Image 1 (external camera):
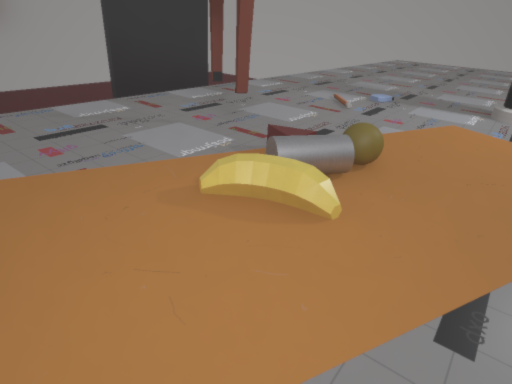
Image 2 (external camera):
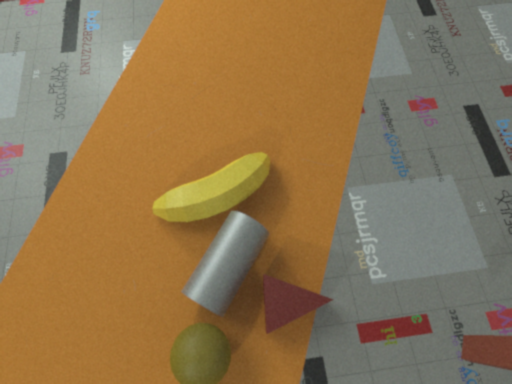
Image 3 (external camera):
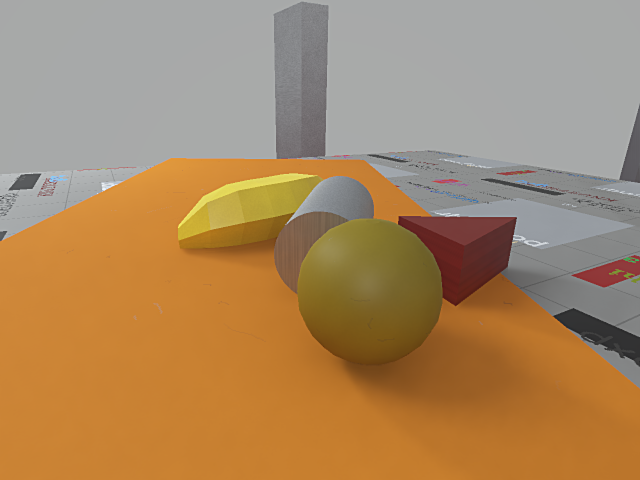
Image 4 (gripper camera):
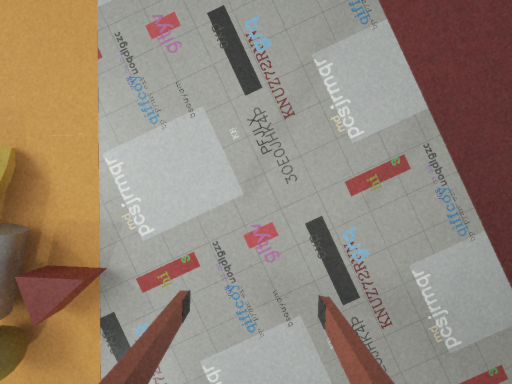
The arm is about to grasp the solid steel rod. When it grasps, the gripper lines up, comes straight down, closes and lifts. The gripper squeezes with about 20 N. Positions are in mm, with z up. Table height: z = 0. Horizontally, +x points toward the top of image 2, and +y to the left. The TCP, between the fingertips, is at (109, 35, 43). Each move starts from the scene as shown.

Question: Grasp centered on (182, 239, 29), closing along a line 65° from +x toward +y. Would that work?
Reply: No

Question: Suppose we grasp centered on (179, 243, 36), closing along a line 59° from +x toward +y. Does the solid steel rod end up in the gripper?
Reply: No.

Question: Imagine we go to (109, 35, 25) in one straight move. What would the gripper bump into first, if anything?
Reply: Nothing
